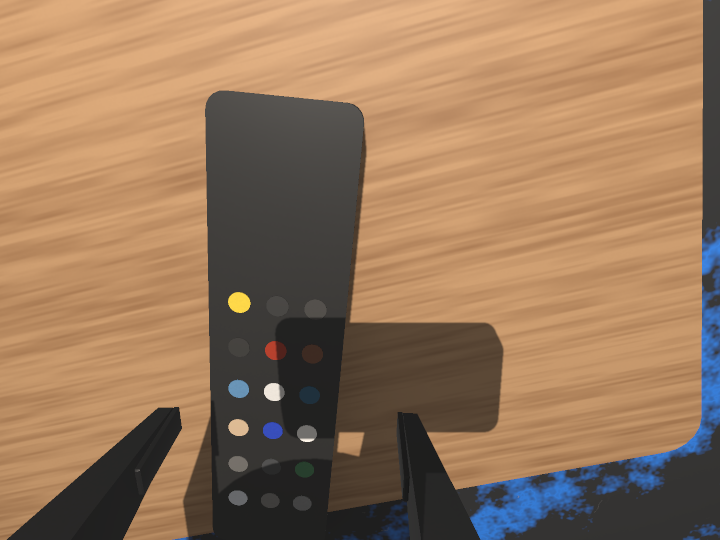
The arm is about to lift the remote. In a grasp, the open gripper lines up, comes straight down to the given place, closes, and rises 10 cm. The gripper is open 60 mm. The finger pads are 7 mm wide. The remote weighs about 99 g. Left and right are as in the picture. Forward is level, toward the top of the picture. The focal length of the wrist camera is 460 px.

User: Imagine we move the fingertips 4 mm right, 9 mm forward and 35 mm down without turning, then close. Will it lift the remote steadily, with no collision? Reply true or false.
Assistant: false

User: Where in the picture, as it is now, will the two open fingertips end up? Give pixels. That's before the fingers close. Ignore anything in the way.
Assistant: [227, 328] and [402, 332]

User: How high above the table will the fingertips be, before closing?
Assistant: 9 mm

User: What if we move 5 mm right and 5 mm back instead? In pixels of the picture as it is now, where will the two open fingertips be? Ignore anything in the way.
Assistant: [200, 433] and [413, 438]

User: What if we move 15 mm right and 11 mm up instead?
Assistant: [224, 446] and [460, 451]

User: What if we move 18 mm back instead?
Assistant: [189, 468] and [395, 473]

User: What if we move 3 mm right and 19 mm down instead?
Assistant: [213, 379] and [403, 383]

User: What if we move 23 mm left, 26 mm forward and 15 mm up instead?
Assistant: [40, 361] and [301, 367]

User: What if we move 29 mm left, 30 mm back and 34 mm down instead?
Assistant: [149, 423] and [311, 427]
